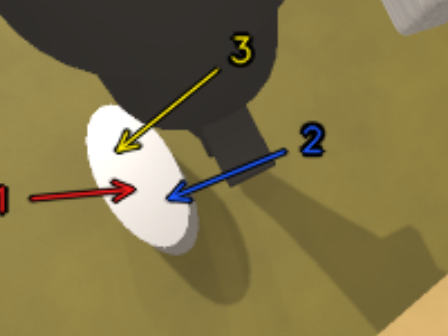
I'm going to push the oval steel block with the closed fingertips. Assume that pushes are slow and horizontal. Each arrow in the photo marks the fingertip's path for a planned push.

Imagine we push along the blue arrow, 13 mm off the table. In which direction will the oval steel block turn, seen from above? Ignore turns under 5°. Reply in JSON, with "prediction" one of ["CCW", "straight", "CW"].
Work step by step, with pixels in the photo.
The push goes from [284, 151] to [169, 198].
In the photo, it goes mostly left.
The center of mass is at [145, 183]. Projected to the push's height, it's at [148, 186].
The push's line passes below the center of mass.
Pushing left, below the center of mass, turns it clockwise.
Answer: {"prediction": "CW"}
